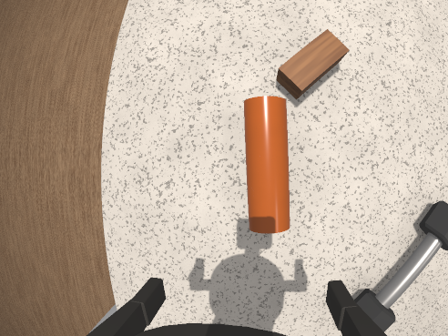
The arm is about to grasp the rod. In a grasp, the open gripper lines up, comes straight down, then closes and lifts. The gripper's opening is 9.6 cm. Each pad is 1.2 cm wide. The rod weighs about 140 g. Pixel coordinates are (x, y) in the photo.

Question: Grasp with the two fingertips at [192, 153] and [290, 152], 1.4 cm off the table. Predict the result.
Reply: It's held firmly, and lifts cleanly.
